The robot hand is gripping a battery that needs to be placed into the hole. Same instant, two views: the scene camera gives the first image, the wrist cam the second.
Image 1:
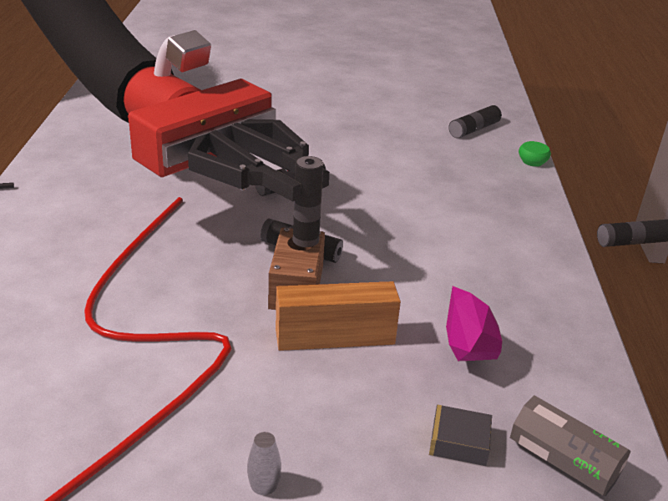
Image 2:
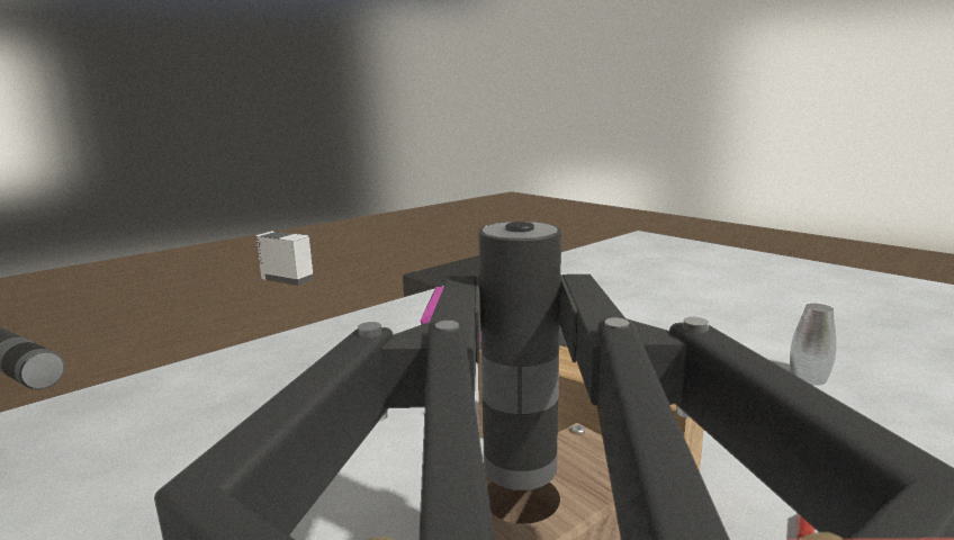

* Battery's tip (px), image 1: (305, 240)
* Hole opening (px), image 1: (300, 243)
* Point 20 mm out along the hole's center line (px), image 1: (301, 222)
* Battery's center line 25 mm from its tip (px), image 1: (307, 213)
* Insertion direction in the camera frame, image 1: [-0.06, 0.82, 0.56]
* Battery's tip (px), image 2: (520, 467)
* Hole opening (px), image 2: (521, 496)
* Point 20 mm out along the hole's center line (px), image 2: (521, 434)
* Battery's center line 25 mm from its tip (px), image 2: (520, 389)
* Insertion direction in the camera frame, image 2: [0.02, 0.96, 0.28]
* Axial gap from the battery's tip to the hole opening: 5.6 mm
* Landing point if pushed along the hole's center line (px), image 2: (520, 484)
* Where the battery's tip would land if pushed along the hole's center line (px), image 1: (305, 246)
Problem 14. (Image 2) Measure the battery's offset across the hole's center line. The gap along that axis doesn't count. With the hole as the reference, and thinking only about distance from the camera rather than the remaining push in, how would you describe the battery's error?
Further from the camera than the target
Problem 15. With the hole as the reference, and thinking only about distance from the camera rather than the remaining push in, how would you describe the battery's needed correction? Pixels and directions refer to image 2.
Closer to the camera
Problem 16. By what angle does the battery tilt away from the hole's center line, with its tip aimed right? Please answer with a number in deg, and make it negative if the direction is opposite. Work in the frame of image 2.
0
